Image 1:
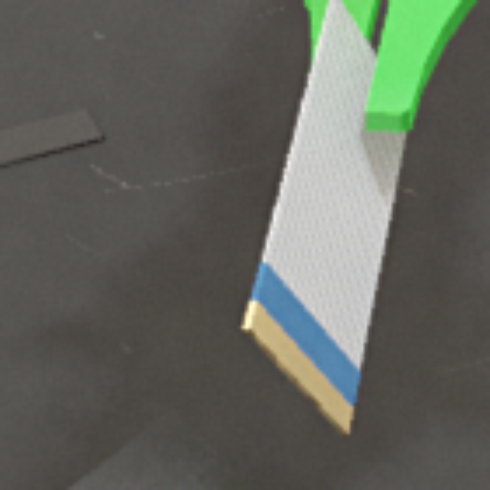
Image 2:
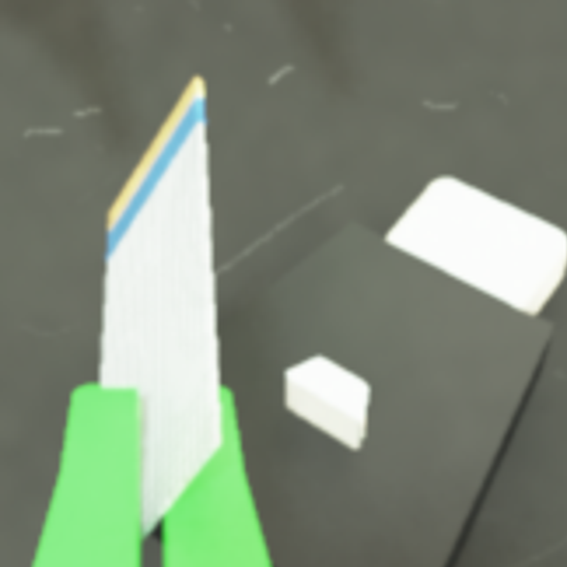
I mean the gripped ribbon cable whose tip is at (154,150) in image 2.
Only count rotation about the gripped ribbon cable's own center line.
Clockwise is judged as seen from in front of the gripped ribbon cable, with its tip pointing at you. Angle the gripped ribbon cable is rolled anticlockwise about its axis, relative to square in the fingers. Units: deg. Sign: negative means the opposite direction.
28

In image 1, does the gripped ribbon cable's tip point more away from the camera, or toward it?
toward

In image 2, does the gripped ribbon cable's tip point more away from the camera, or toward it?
away

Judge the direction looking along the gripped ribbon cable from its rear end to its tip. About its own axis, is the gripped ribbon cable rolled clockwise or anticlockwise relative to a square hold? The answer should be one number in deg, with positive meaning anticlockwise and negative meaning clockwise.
-28
